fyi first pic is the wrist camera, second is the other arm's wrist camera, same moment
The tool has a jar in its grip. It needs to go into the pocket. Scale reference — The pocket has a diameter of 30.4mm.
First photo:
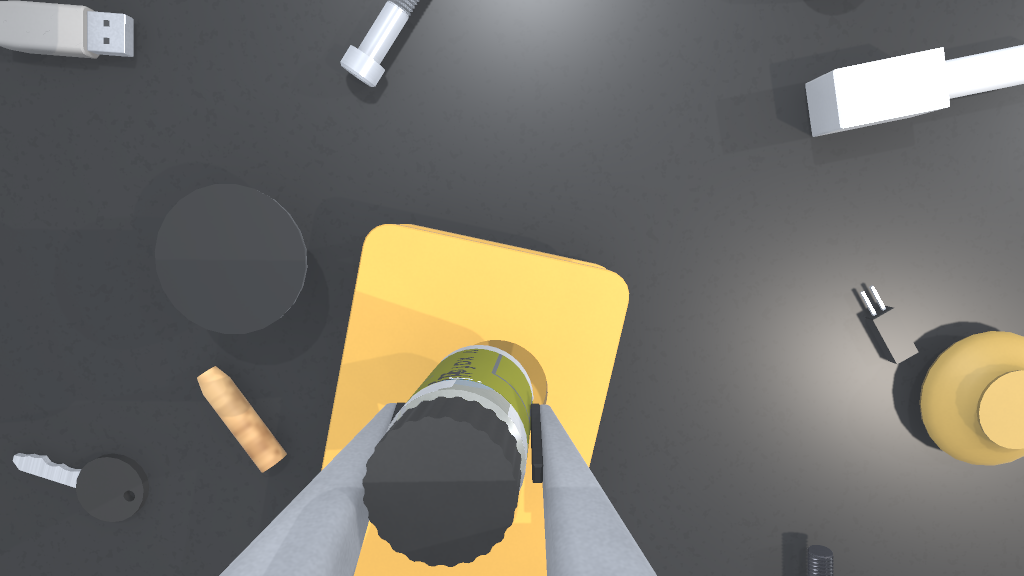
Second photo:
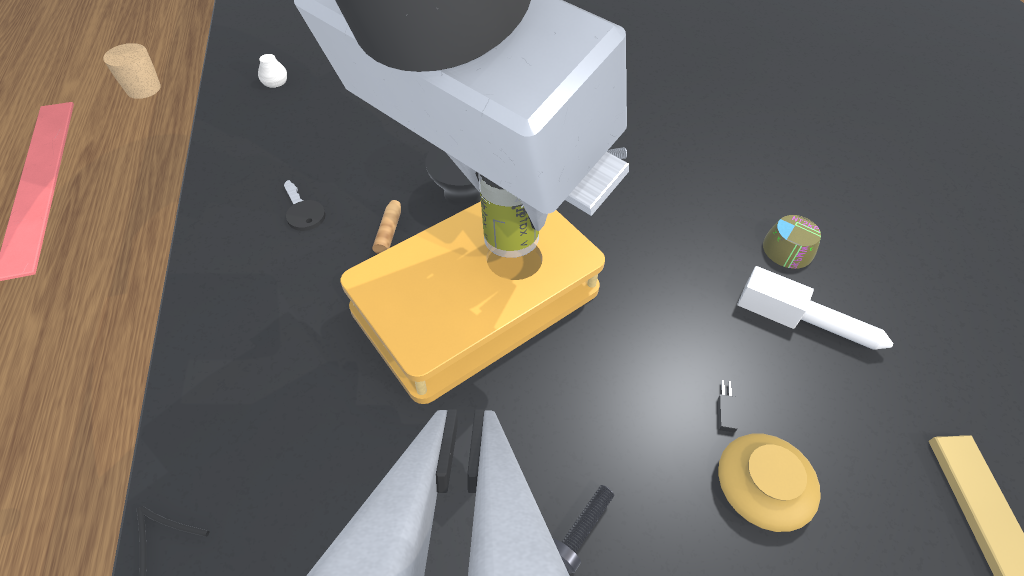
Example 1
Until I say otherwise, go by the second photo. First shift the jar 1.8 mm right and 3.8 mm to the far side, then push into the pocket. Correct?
No. That move goes the wrong way. Tilt the jar's back end 3 degrees right and 3 degrees to the near side, pivoting on its leading end. Shift the jar 1.8 mm right and 3.8 mm to the near side. Then guide it straight in.
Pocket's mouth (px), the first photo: [496, 390]
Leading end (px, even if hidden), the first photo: [481, 395]
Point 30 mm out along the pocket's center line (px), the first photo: [491, 426]
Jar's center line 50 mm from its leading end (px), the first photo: [448, 471]
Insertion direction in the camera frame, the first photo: [0.01, -0.11, 0.99]
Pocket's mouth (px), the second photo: [514, 257]
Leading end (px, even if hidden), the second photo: [511, 240]
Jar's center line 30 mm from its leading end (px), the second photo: [509, 197]
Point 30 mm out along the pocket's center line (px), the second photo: [515, 219]
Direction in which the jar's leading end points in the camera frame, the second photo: [0.03, 0.64, 0.77]
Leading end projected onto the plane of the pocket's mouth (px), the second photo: [511, 252]
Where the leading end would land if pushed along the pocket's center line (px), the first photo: [483, 384]
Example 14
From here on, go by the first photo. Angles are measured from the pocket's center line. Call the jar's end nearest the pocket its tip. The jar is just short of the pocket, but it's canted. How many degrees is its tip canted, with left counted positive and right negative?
-4°
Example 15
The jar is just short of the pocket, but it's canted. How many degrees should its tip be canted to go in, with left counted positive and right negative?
+4°
